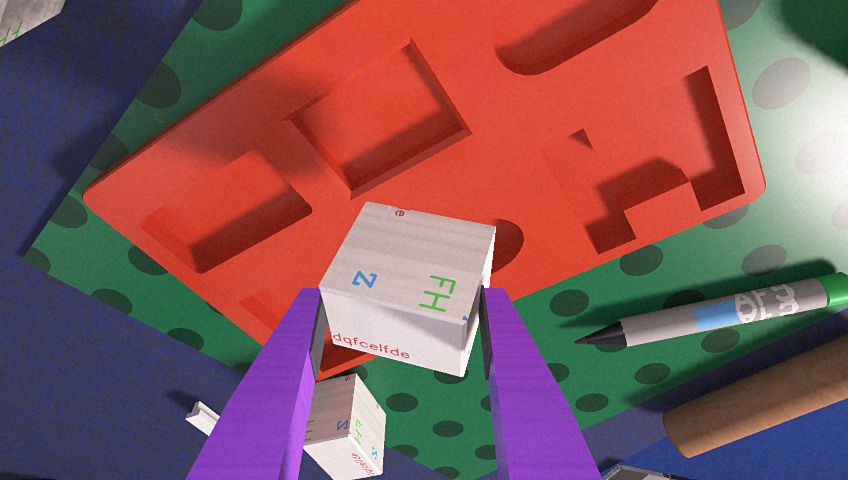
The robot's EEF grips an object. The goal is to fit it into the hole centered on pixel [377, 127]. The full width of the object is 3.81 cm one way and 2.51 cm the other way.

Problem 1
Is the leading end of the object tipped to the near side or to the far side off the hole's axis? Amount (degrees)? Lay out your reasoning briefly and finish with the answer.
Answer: If it were straight, the object would be seen about 40° from end-on
It's seen about 48° from end-on
Its back end leans 48 - 40 = 8° to the far side, so its leading end points to the near side
Answer: near side, 8°
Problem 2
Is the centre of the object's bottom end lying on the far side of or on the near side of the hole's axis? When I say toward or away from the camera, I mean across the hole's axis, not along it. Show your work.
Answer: Leading end at (430, 242), hole at (377, 127)
Gap along the axis ≈ 30.5 mm
Pushed straight in, it lands at (429, 185)
Its miss has a component of 54.9 px to the far side
Scale that way ≈ 2.63 px/mm
Offset = 54.9 / 2.63 = 20.9 mm
Answer: far side
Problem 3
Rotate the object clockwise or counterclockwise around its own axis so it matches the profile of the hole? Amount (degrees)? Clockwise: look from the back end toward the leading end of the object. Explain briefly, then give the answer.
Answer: Across its leading end, its midline runs from (373, 230) to (490, 254)
Matched to the hole, that would run from (384, 253) to (482, 229)
So it's rolled about 32° clockwise
Answer: counterclockwise, 32°
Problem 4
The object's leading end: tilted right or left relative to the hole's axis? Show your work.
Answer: Leading end at (430, 242)
30 mm back along its center line: (398, 321)
If it were straight, that would be at (431, 316)
The difference has a component of 32.7 px left
At about 3.85 px/mm, that's 32.7 / 3.85 = 8.5 mm
Its back end leans asin(8.5 / 30) = 16° that way, so its leading end points right
Answer: right
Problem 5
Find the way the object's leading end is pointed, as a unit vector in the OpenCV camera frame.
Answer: [0.29, -0.69, 0.66]
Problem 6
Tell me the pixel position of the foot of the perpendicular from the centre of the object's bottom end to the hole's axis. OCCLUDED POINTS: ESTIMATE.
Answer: (369, 179)
